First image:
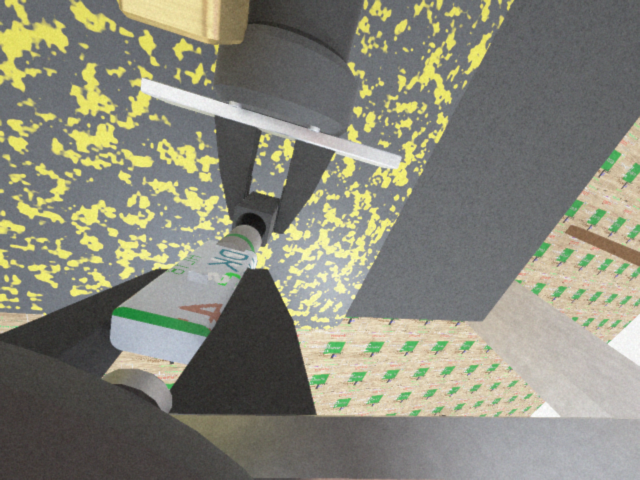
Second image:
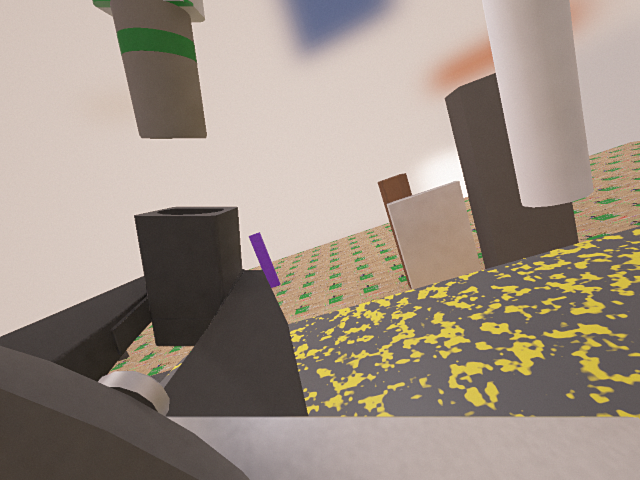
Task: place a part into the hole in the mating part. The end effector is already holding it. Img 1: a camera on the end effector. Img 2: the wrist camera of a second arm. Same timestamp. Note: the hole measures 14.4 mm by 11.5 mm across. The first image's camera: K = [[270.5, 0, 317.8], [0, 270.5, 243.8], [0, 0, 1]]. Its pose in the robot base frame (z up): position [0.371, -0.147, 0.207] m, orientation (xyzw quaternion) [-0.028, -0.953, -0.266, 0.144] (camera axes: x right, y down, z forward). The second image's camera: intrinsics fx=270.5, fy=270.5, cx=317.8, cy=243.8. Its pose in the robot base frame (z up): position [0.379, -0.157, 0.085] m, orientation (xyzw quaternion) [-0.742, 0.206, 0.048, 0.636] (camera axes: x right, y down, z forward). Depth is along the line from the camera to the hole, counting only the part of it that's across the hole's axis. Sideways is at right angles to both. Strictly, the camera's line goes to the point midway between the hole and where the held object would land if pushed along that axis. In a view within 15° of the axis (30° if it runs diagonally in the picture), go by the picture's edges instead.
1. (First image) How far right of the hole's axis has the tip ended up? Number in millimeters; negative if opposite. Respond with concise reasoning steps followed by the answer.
Tip at [245, 240], hole at [250, 227]
Gap along the axis ≈ 15.9 mm
Pushed straight in, it lands at [254, 227]
Its miss has a component of 3.7 px right
Scale that way ≈ 2.12 px/mm
Offset = 3.7 / 2.12 = 1.7 mm
Answer: +1.7
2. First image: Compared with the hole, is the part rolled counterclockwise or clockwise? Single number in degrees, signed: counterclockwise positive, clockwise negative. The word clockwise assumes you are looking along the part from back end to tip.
-1
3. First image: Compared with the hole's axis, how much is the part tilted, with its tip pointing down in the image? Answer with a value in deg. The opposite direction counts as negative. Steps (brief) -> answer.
Tip at [245, 240]
50 mm back along its center line: [195, 298]
If it were straight, that would be at [191, 318]
The difference has a component of 20.0 px up in the image
At about 3.49 px/mm, that's 20.0 / 3.49 = 5.7 mm
Its back end leans asin(5.7 / 50) = 7° that way, so its tip points down in the image
Answer: +7
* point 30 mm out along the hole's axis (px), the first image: [230, 255]
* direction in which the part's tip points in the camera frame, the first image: [-0.02, -0.29, 0.96]
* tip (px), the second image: [175, 138]
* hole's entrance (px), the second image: [192, 210]
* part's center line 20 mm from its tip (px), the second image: [155, 27]
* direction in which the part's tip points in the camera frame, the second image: [0.00, 0.93, 0.36]
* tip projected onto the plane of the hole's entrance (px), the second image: [184, 210]
